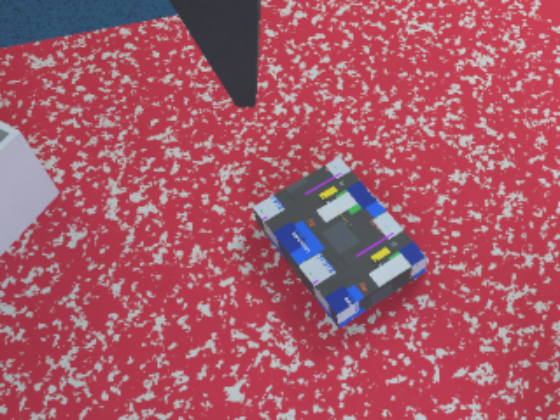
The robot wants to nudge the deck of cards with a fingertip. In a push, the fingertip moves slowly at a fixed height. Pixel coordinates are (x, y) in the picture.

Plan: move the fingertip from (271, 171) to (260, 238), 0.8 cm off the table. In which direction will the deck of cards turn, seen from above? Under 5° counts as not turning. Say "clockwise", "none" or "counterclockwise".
counterclockwise
